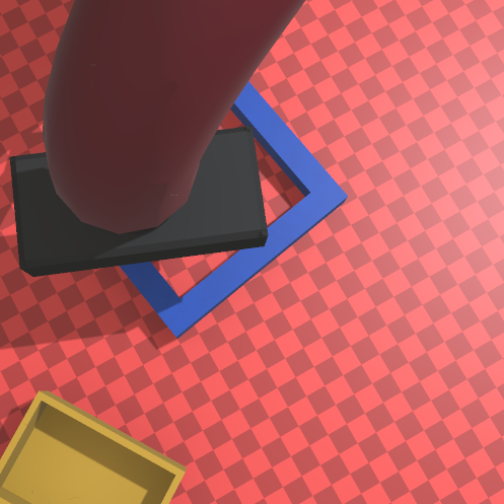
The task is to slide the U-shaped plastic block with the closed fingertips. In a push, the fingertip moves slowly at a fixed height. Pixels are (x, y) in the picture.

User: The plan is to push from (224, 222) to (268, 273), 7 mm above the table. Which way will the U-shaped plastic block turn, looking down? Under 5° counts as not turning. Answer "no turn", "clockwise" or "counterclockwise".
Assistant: no turn
